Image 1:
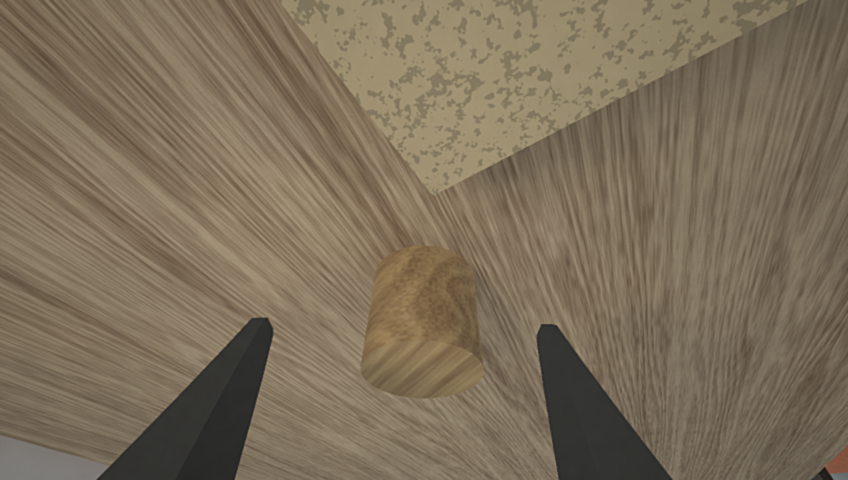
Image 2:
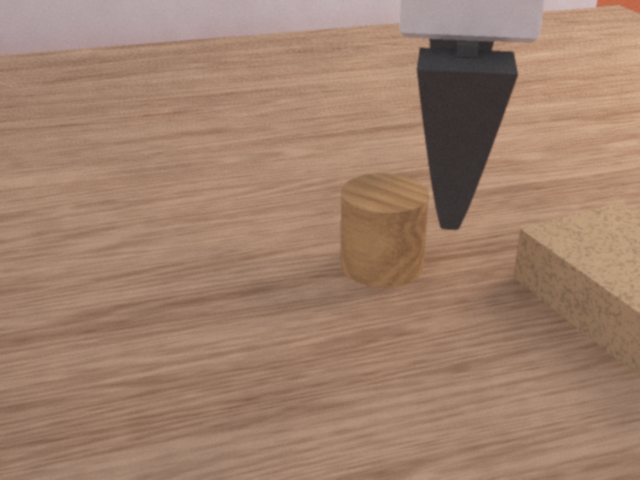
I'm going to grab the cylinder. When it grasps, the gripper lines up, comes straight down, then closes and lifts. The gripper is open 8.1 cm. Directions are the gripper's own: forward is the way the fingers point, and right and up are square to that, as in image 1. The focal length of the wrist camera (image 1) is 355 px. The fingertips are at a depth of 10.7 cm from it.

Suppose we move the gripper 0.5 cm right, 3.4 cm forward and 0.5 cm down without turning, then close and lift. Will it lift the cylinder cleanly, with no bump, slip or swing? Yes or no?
No
